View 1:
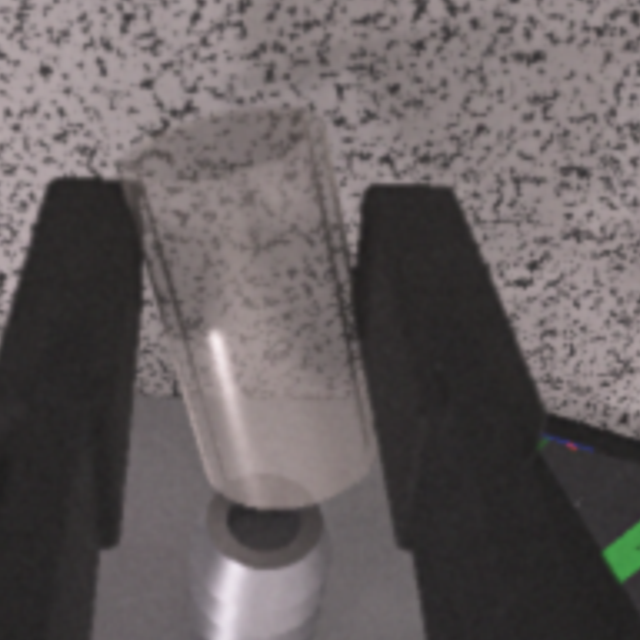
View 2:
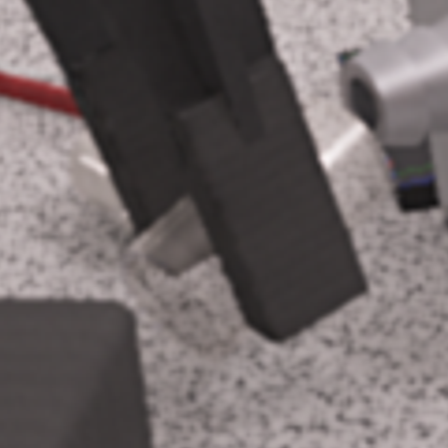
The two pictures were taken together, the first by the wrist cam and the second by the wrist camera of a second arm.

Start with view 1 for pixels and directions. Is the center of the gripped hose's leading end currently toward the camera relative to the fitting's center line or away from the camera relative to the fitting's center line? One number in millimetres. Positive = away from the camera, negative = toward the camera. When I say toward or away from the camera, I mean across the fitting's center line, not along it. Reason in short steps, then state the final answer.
View 1: leading end at (293, 450), fitting at (264, 520)
View 2: leading end at (340, 150), fitting at (363, 103)
Let g be the gap along the axis, d the offset away from view 1's camera, and s the offset to the right in view 1
s ≈ 2.4 mm
In view 1 it looks 8.8 mm out along the axis: 0.55 g + 0.83 d - 0.01 s = 8.8
In view 2 it looks 6.1 mm out along the axis: 0.9 g + 0.21 d + 0.38 s = 6.1
Solving: g = 3.9 mm, d = 8.1 mm
Final answer: 8.1
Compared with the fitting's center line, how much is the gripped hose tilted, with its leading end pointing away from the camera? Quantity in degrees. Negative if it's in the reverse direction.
-13
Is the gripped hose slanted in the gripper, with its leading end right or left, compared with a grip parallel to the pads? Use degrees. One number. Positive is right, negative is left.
14
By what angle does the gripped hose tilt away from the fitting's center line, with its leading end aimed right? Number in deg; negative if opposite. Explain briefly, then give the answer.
Leading end at (293, 450)
30 mm back along its center line: (241, 231)
If it were straight, that would be at (317, 267)
The difference has a component of 81.1 px left
At about 9.67 px/mm, that's 81.1 / 9.67 = 8.4 mm
Its tail end leans asin(8.4 / 30) = 16° that way, so its leading end points right
Final answer: 16
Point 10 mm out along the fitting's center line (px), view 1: (270, 471)
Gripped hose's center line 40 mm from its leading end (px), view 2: (174, 306)
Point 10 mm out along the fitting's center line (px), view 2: (309, 122)
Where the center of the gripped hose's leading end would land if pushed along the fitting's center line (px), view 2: (360, 143)
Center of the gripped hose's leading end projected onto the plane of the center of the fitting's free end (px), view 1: (290, 469)
